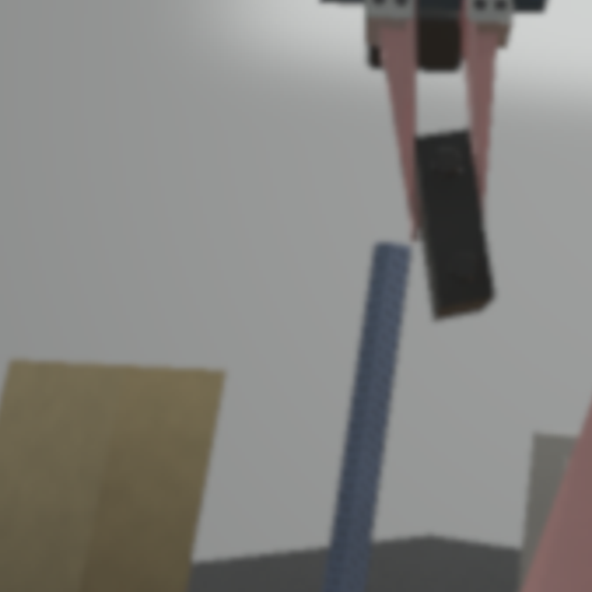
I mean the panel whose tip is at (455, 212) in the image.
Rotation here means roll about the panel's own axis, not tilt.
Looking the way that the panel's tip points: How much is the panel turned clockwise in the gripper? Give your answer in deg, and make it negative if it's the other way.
8
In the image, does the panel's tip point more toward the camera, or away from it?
Toward
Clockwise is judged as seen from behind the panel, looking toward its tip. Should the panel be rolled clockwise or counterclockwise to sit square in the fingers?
Counterclockwise
